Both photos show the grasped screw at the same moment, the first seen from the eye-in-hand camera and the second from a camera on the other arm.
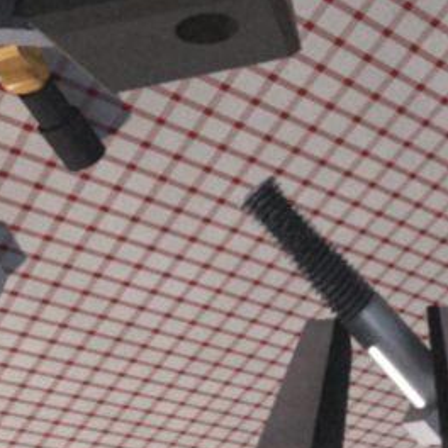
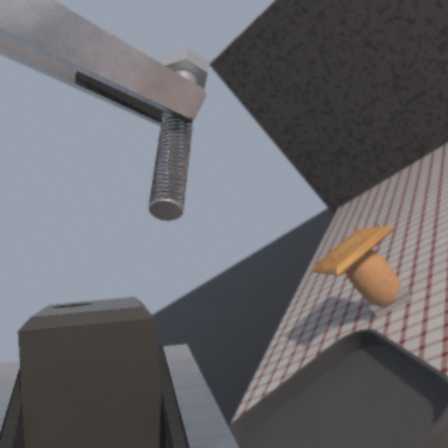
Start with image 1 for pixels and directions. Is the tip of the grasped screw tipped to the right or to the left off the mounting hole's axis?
left

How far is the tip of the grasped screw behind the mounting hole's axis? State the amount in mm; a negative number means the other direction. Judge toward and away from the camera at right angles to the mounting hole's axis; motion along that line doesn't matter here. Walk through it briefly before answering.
Image 1: tip at [254, 190], mounting hole at [207, 29]
Image 2: tip at [165, 211], mounting hole at [72, 305]
Let g be the gap along the axis, d the offset away from image 1's camera, and s the offset to the right in image 1
s ≈ 3.4 mm
In image 1 it looks 26.6 mm out along the axis: 0.87 g + 0.5 d - 0.01 s = 26.6
In image 2 it looks 21.8 mm across the axis (right is positive): 0.96 d + 0.26 s = 21.8
Solving: g = 18.1 mm, d = 21.8 mm
So: 21.8

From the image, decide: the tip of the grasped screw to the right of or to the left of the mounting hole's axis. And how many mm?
right, 3.4 mm

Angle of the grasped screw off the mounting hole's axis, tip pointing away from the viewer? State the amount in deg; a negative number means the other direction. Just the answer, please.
-10
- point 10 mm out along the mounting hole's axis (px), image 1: [216, 93]
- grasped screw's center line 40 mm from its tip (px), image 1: [418, 373]
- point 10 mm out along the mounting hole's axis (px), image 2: [68, 258]
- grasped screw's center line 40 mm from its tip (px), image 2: [181, 89]
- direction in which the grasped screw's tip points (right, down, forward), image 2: [-0.15, 0.78, -0.61]
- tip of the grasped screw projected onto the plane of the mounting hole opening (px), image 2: [174, 296]
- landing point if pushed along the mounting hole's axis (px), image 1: [239, 89]
